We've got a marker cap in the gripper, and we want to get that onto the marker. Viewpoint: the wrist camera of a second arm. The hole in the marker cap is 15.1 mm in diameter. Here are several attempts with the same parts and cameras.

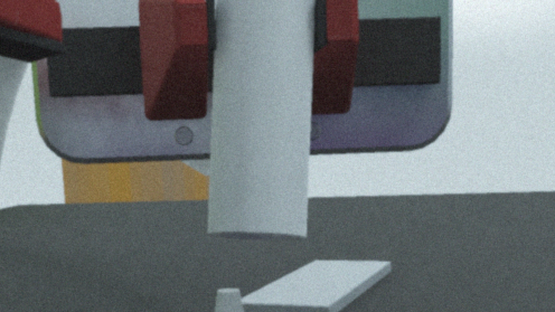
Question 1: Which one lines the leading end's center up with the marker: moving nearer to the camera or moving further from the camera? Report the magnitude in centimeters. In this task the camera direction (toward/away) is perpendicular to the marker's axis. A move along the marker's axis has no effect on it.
further, 0.02 cm
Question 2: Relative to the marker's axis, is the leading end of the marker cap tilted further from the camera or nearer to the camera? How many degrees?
nearer, 10 deg
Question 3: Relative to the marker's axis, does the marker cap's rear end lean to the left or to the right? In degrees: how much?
right, 4 deg
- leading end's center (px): [256, 237]
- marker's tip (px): [228, 290]
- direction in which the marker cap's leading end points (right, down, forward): [-0.04, 1.00, 0.01]

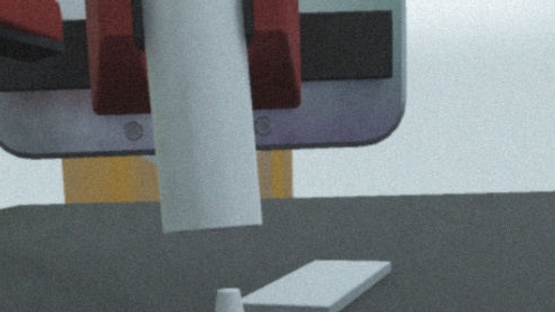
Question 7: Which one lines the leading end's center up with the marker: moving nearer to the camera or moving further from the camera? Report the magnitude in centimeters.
further, 0.05 cm
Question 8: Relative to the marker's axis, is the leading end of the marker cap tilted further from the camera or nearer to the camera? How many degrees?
nearer, 7 deg
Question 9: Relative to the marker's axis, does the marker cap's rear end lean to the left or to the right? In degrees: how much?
left, 3 deg
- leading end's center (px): [213, 230]
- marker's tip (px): [228, 290]
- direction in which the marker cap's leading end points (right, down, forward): [0.09, 0.99, 0.07]

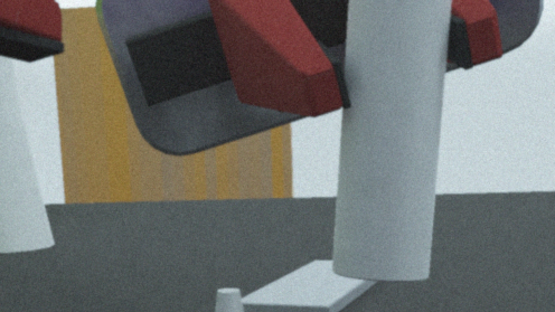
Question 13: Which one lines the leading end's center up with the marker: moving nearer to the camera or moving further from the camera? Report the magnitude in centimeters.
nearer, 0.48 cm
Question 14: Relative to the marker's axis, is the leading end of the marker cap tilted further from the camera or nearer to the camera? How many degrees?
nearer, 1 deg
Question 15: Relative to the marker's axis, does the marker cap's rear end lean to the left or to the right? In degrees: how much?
right, 5 deg
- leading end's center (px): [379, 274]
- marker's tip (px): [228, 290]
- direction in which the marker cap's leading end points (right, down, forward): [-0.05, 0.98, 0.18]

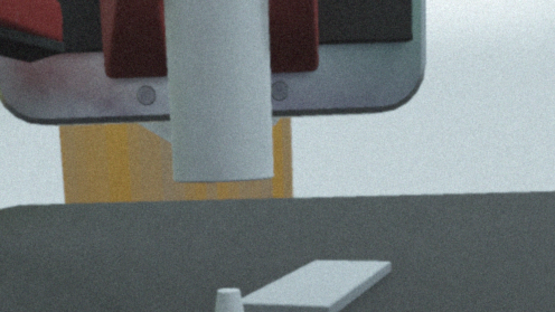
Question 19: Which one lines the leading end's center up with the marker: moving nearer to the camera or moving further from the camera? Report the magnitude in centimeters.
0.00 cm
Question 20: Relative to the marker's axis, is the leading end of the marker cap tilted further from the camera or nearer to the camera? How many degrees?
0 deg
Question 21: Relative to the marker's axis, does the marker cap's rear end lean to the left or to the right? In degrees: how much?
0 deg
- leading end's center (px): [223, 179]
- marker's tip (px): [228, 290]
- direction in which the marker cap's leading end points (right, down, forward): [0.04, 0.98, 0.19]

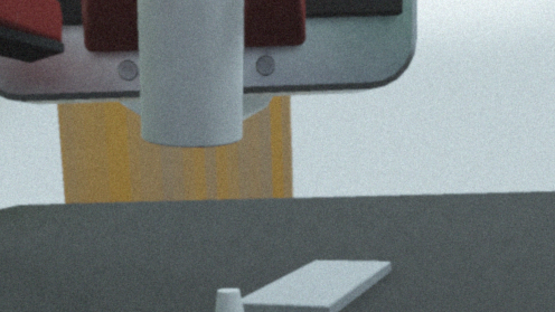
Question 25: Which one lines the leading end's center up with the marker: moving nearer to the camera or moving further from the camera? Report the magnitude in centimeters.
nearer, 0.12 cm
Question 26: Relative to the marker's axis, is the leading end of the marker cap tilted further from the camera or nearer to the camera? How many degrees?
further, 11 deg
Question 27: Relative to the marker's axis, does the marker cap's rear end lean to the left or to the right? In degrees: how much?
right, 3 deg
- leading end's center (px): [192, 137]
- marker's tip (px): [228, 290]
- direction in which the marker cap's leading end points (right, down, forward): [-0.02, 0.93, 0.37]

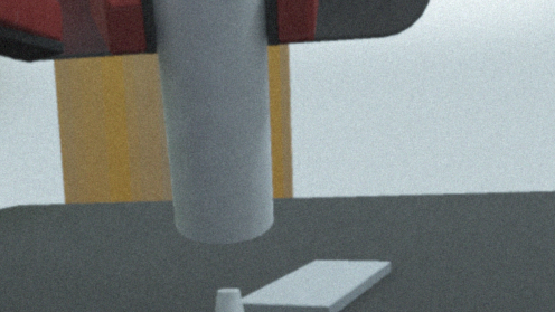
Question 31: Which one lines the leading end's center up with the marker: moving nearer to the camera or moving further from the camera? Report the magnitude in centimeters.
nearer, 0.16 cm
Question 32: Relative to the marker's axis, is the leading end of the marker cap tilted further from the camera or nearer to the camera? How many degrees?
further, 21 deg
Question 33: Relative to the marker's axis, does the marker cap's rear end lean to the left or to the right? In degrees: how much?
left, 1 deg
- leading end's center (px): [224, 222]
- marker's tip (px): [228, 290]
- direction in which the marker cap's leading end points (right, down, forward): [0.05, 0.85, 0.53]

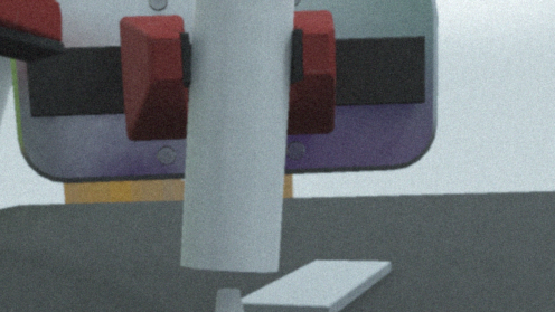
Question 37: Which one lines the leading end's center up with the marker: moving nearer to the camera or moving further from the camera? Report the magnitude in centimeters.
nearer, 0.03 cm
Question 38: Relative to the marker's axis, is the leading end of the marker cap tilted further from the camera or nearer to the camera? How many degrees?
nearer, 5 deg
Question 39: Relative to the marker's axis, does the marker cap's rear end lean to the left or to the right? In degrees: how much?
right, 6 deg
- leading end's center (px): [229, 269]
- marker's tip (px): [228, 290]
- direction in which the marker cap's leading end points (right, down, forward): [-0.06, 0.99, 0.10]
